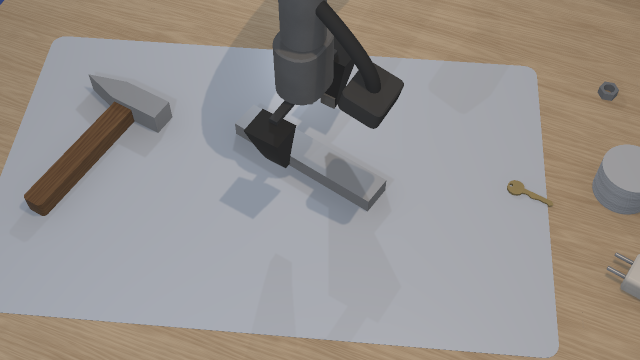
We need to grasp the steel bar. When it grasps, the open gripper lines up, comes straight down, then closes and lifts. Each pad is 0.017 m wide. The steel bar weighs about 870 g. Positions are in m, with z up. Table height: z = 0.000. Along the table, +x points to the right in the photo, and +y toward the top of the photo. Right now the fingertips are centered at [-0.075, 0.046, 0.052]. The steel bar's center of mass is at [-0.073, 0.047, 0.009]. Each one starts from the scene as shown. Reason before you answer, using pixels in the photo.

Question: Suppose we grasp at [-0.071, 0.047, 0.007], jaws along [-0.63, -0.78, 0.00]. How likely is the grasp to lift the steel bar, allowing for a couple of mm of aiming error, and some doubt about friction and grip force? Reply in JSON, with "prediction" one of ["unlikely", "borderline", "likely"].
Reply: Open fingertips: [284, 181] and [334, 133]
Their height above the table: 0.007 m
Way in: clear.
The fingers overlap it by 0.011 m from their tips.
Width at the pads: 0.034 m
Once gripped, the pads press on it head-on.
Weight: about 870 g
Center of mass: [308, 156], 0.001 m horizontally from the middle of where it's gripped
The pads can hold that.
Answer: {"prediction": "likely"}

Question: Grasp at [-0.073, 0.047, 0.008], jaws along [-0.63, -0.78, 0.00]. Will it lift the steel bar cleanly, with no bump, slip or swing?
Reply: Open fingertips: [283, 181] and [333, 133]
Their height above the table: 0.008 m
Way in: clear.
The fingers overlap it by 0.010 m from their tips.
Width at the pads: 0.034 m
Once gripped, the pads press on it head-on.
Weight: about 870 g
Center of mass: [308, 156], 0.001 m horizontally from the middle of where it's gripped
The pads can hold that.
Answer: Yes.

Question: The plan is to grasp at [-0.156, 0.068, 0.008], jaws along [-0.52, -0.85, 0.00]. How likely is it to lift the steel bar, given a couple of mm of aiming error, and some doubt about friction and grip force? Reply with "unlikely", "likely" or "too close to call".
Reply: Open fingertips: [210, 168] and [255, 116]
Their height above the table: 0.008 m
Way in: a finger hits the steel bar at [250, 107].
Answer: unlikely

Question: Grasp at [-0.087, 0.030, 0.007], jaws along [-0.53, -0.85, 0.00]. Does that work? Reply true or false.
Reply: Open fingertips: [273, 197] and [316, 143]
Their height above the table: 0.007 m
Way in: clear.
The fingers overlap it by 0.011 m from their tips.
Width at the pads: 0.033 m
Once gripped, the pads press on it head-on.
Weight: about 870 g
Center of mass: [308, 156], 0.003 m horizontally from the middle of where it's gripped
The pads can hold that.
Answer: true

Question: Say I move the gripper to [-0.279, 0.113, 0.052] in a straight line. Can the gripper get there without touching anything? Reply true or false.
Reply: Path of the gripper's tip: [305, 132] to [120, 84]
Height above the table: 0.052 m to 0.052 m
Nothing is in the way.
Answer: true

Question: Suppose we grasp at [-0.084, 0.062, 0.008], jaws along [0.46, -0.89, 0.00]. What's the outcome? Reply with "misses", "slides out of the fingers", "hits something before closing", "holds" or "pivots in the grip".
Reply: Open fingertips: [281, 119] and [316, 173]
Their height above the table: 0.008 m
Way in: a finger hits the steel bar at [314, 170].
Answer: hits something before closing

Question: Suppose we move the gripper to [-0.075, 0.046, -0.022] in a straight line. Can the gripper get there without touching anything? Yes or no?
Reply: Path of the gripper's tip: [305, 132] to [306, 173]
Height above the table: 0.052 m to -0.022 m
After 0.053 m, a finger hits the table at [277, 186].
Answer: No

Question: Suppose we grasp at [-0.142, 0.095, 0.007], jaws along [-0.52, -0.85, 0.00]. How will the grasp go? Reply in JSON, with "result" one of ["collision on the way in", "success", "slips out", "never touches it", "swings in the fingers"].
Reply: Open fingertips: [225, 148] and [268, 98]
Their height above the table: 0.007 m
Way in: clear.
The fingers overlap it by 0.011 m from their tips.
Width at the pads: 0.034 m
Once gripped, the pads press on it head-on.
Weight: about 870 g
Center of mass: [308, 156], 0.085 m horizontally from the middle of where it's gripped
That's more twist than the pads can resist.
Answer: {"result": "swings in the fingers"}
